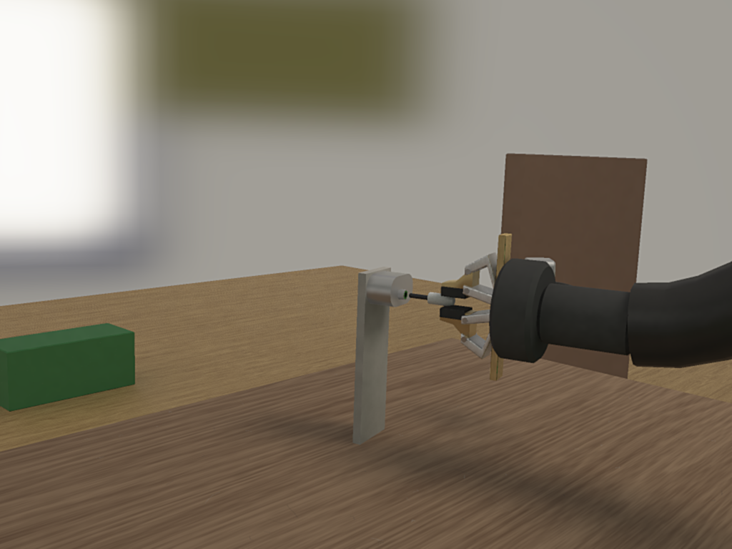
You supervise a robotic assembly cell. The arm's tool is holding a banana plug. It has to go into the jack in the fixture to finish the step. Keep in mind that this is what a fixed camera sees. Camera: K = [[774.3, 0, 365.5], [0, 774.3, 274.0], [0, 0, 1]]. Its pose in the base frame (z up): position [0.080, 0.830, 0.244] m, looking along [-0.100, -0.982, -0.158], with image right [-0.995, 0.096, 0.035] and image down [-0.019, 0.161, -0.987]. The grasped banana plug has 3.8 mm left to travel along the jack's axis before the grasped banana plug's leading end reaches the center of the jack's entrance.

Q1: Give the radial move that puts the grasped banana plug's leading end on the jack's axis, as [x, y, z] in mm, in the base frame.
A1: [-0.3, -0.4, -0.2]

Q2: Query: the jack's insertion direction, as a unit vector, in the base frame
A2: [0.83, -0.56, 0.00]

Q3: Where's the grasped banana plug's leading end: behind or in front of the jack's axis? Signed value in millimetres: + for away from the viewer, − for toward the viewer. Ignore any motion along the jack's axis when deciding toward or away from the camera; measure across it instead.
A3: -1

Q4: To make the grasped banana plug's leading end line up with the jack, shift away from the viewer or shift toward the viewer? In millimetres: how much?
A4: away, 1 mm

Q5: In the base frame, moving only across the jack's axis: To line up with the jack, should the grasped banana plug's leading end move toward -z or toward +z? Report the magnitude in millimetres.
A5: 0 mm
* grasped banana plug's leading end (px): [409, 295]
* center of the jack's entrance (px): [405, 294]
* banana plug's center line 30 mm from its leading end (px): [443, 299]
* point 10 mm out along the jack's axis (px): [416, 296]
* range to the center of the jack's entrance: 63.4 cm
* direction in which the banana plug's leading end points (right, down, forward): [-0.88, -0.11, 0.47]
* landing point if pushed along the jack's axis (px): [405, 294]
